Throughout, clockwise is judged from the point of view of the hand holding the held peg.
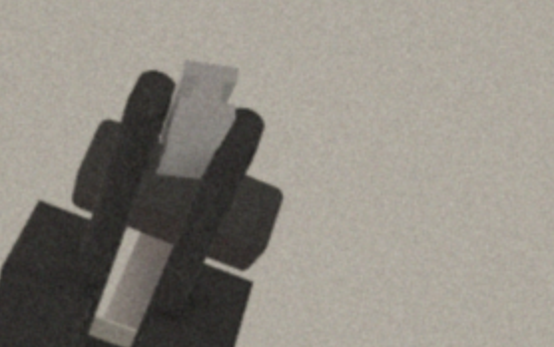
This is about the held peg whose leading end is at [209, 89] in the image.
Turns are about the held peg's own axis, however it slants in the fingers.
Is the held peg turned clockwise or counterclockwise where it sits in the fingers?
Clockwise
